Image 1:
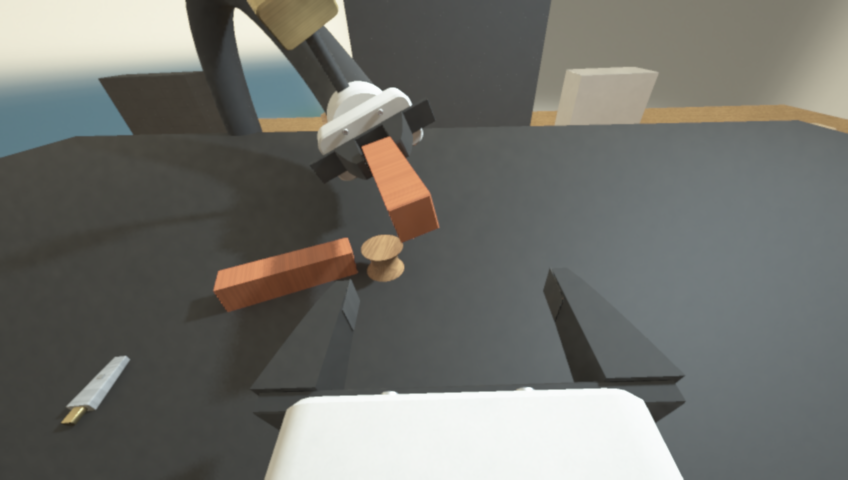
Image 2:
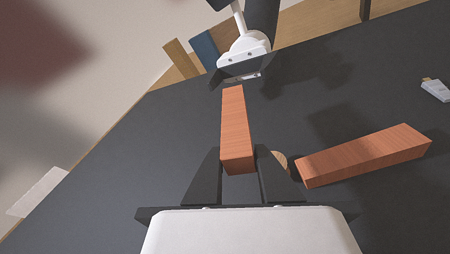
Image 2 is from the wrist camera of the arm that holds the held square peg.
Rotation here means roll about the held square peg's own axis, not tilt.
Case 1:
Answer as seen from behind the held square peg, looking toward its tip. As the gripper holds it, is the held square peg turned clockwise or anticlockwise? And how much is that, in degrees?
9 deg anticlockwise

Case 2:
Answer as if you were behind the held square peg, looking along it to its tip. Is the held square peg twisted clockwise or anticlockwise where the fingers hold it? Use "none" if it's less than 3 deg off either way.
anticlockwise

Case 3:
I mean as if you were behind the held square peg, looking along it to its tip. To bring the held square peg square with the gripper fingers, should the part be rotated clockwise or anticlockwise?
clockwise

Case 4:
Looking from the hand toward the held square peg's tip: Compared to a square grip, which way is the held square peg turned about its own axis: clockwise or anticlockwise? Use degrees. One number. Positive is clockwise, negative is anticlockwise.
-9
